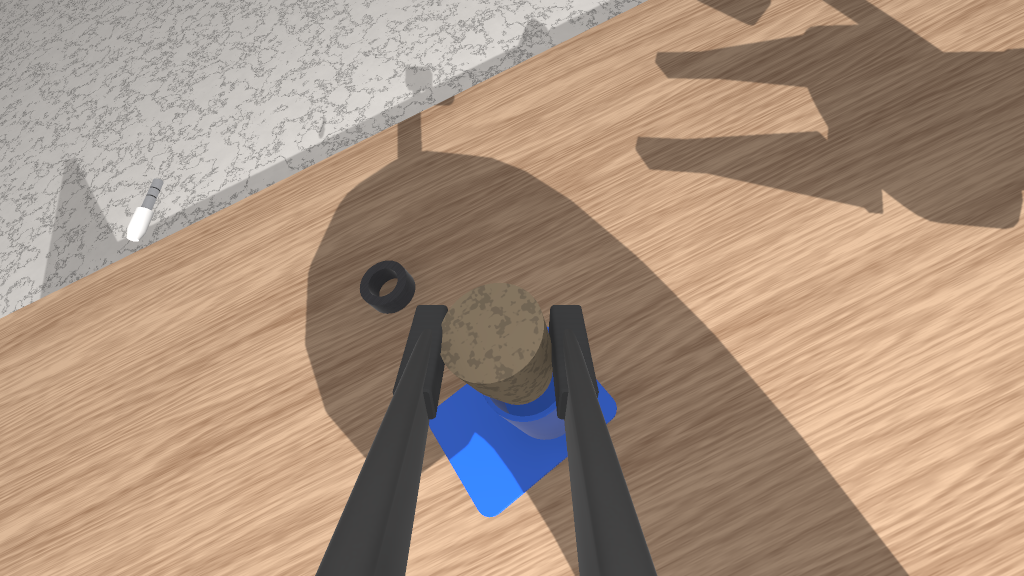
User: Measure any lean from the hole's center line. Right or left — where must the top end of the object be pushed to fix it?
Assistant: It must be pushed to the right.
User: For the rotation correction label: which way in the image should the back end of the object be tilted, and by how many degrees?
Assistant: Right, 4°
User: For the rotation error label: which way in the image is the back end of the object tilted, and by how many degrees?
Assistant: Left, 4°
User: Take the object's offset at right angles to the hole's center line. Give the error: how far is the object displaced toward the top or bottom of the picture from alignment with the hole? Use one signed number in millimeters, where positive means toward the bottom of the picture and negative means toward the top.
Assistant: +1 mm
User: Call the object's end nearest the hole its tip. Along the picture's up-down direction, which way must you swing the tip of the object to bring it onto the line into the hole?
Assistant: Upward
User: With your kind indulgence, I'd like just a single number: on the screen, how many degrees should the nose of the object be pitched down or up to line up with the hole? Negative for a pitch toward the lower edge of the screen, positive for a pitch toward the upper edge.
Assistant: +6°
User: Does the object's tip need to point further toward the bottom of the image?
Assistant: No
